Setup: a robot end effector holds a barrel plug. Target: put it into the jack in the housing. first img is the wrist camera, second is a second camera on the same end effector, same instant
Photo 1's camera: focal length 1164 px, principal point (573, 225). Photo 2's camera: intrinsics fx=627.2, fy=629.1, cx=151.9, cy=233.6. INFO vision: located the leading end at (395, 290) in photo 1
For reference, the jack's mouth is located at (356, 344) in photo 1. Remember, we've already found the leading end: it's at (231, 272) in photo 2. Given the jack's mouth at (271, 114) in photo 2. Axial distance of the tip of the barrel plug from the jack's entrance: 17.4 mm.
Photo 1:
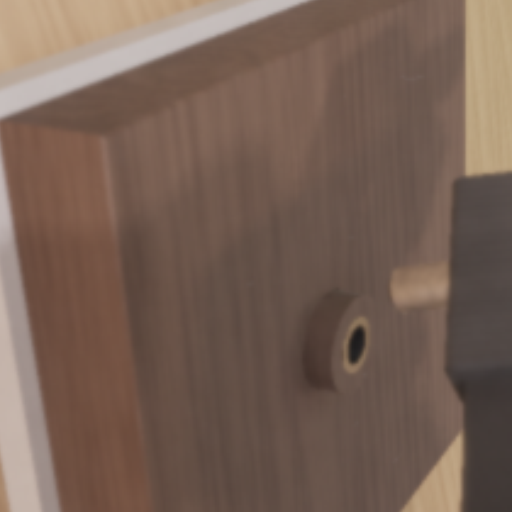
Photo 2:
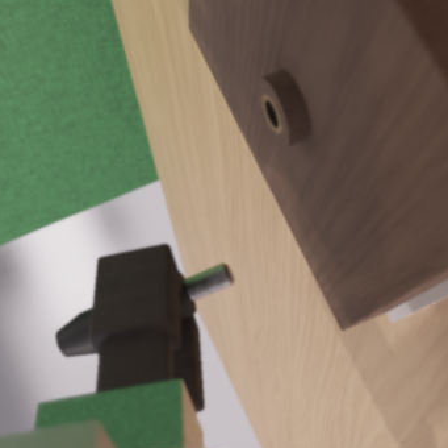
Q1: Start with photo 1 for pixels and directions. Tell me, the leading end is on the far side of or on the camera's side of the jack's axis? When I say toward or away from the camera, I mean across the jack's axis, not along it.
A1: Camera's side
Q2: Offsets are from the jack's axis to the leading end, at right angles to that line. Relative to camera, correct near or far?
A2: Far
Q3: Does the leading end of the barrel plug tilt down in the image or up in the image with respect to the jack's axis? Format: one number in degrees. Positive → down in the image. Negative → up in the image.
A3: 16
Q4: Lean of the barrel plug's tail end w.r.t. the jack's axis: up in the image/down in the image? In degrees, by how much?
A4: 16 degrees up
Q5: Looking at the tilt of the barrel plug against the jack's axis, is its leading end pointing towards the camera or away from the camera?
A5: Away
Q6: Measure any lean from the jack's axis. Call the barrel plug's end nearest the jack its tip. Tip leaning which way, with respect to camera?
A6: Away from the camera.
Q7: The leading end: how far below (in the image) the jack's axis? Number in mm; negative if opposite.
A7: -7.9
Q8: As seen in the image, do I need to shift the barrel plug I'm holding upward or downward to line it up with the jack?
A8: downward
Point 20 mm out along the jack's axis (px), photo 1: (483, 369)
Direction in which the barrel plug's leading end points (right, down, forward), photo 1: [-0.94, 0.13, 0.32]
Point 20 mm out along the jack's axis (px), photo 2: (179, 152)
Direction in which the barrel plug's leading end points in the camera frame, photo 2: [0.88, -0.40, -0.23]
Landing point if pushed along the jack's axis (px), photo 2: (302, 241)
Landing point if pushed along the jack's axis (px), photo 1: (266, 267)
